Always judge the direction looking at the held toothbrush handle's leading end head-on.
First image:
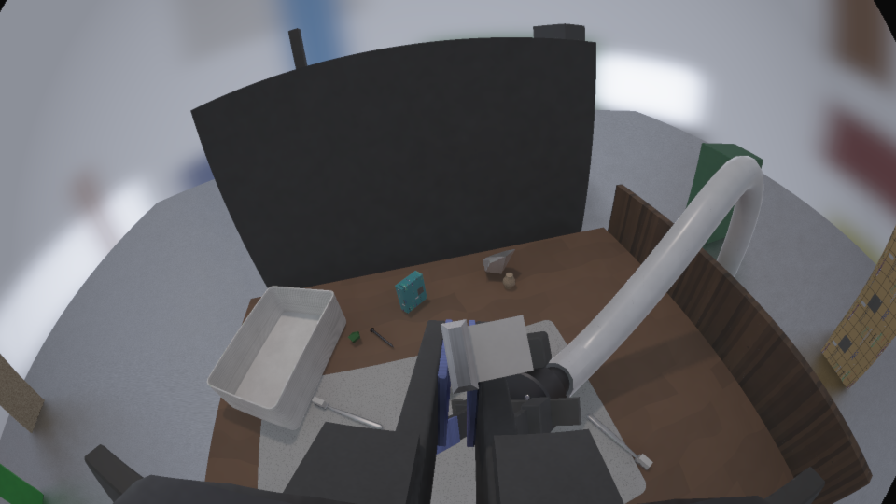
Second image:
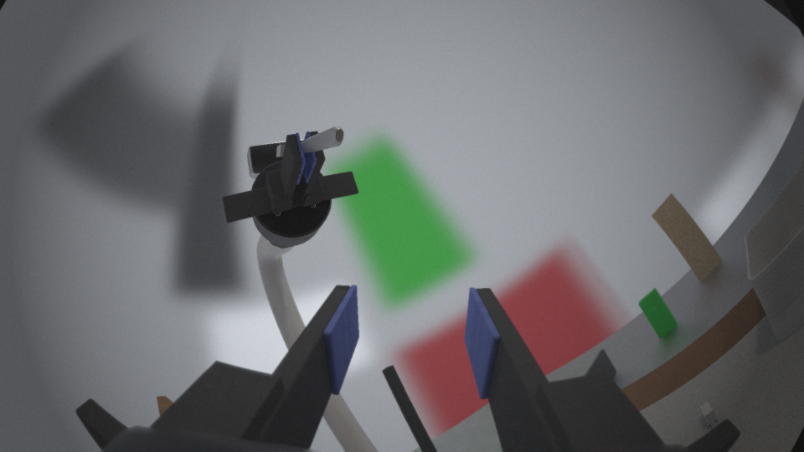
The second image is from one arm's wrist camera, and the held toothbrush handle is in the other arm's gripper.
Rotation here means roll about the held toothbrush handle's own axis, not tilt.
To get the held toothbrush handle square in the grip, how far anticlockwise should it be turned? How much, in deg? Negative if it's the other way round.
12
